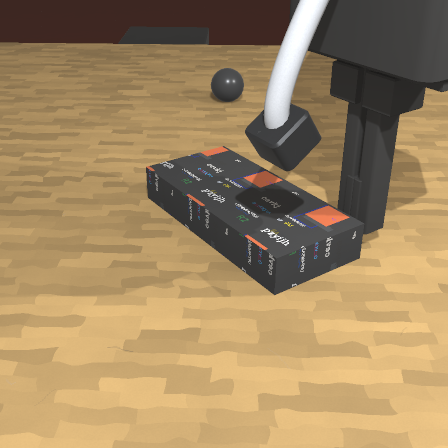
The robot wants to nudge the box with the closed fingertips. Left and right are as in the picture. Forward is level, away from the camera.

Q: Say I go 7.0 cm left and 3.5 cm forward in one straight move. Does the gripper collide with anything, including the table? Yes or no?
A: Yes
